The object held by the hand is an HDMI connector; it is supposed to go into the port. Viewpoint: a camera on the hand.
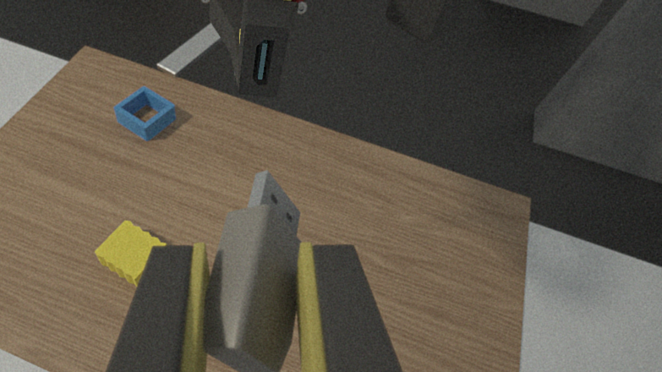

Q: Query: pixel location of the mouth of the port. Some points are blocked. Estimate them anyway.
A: [262, 63]

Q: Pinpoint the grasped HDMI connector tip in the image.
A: [275, 193]

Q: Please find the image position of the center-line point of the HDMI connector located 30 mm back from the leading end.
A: [246, 332]

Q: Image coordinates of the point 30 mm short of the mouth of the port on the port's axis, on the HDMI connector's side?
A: [266, 128]

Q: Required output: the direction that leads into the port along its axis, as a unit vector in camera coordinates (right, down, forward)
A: [-0.01, -0.80, 0.60]

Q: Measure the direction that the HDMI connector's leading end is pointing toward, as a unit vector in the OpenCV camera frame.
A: [0.19, -0.84, 0.50]

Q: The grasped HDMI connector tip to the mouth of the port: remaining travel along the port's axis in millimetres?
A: 57 mm

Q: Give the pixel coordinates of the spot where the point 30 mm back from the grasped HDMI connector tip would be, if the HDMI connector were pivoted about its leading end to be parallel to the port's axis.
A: [285, 328]

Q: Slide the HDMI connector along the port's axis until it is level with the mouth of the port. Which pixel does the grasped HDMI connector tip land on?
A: [265, 48]

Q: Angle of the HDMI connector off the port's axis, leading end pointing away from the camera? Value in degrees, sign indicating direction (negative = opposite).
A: -5

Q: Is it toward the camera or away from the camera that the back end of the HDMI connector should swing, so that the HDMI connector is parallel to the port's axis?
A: toward

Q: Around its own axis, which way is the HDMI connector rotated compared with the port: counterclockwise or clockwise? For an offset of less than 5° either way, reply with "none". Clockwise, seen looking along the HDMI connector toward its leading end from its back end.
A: counterclockwise

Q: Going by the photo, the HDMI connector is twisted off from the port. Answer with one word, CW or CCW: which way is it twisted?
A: CCW

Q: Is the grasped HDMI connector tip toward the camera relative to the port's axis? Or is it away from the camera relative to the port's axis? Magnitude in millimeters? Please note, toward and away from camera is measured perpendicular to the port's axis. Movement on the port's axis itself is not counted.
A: toward, 4 mm

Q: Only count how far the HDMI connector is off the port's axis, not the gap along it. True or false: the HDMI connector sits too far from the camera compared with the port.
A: False
